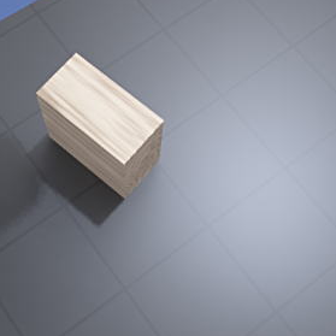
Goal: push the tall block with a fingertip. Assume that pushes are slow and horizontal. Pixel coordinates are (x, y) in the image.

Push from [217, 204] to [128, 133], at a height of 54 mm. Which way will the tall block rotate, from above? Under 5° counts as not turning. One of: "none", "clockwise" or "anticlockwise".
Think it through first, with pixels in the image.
In the image, it goes mostly left.
The center of mass is at [101, 129]. Projected to the push's height, it's at [99, 111].
The push's line passes through the center of mass.
Pushing left, through the center of mass, slides it with almost no turn.
Answer: none
